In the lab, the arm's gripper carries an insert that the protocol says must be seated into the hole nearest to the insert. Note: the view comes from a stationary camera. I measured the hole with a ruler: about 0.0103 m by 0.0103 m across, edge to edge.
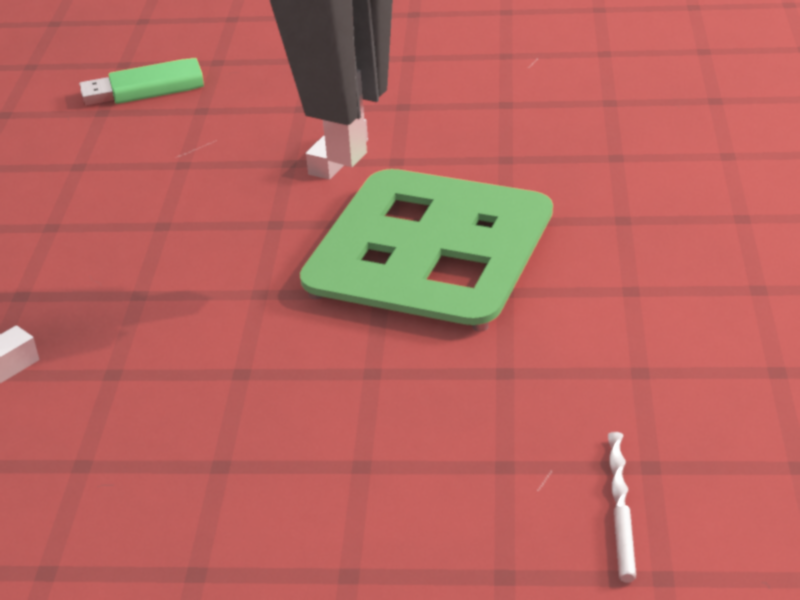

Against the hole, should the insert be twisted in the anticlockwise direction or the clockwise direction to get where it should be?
anticlockwise

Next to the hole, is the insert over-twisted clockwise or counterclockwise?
clockwise

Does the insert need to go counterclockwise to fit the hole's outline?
Yes

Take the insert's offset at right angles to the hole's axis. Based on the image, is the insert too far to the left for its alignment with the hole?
Yes

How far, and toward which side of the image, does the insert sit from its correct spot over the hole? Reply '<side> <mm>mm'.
left 7mm

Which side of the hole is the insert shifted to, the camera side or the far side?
The camera side, 3 mm.

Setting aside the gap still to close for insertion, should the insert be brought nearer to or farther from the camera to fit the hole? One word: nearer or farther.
farther

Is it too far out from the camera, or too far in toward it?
Too far in toward the camera, 3 mm.
